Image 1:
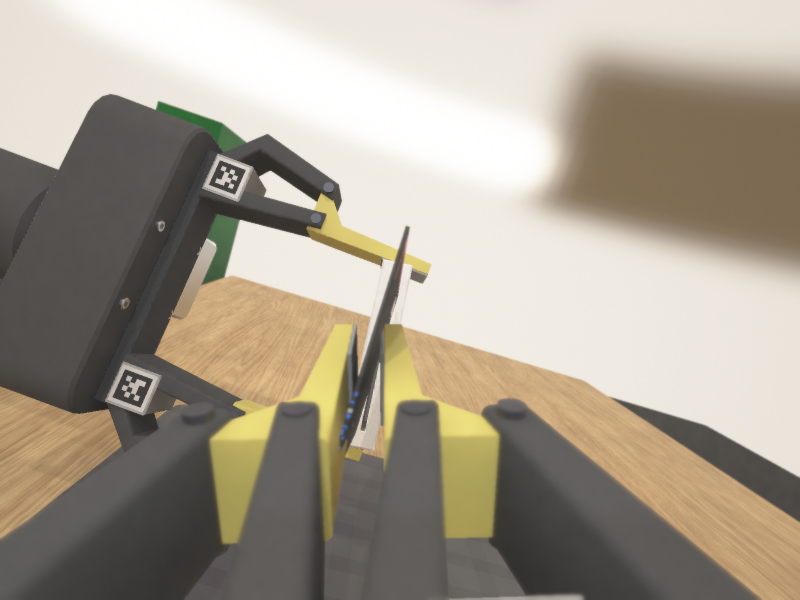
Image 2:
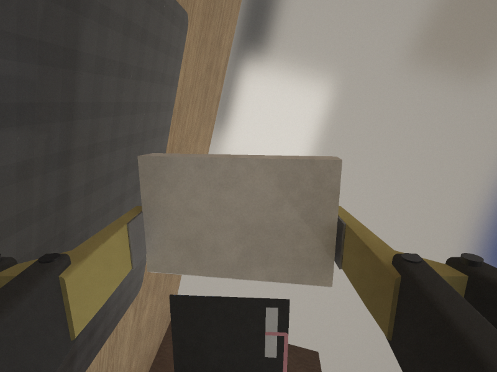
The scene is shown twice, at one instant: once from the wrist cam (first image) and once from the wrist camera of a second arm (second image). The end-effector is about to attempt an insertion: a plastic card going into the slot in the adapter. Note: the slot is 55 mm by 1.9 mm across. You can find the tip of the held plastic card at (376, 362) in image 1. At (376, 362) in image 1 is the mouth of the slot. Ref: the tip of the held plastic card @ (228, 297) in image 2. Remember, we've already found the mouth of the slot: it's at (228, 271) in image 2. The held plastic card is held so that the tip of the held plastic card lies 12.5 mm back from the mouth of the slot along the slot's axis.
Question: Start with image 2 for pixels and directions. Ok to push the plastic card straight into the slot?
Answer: No. Roll the plastic card 5° anticlockwise, as seen from its back end. Then guide it straight in.
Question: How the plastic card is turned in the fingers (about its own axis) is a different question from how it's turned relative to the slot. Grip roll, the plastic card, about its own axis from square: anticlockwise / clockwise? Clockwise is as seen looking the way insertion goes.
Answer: clockwise
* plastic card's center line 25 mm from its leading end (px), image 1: (374, 361)
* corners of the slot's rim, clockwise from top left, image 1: (388, 298), (392, 299), (365, 430), (360, 429)
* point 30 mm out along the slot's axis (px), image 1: (375, 361)
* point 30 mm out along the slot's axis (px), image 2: (229, 330)
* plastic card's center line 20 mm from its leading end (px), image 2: (229, 335)
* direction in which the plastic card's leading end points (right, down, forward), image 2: [0.00, -0.97, -0.22]
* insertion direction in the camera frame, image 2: [0.00, -0.97, -0.23]
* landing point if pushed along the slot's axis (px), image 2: (228, 271)
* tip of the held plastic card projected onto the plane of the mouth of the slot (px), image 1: (376, 363)
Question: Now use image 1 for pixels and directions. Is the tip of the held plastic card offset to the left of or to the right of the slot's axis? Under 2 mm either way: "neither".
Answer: neither
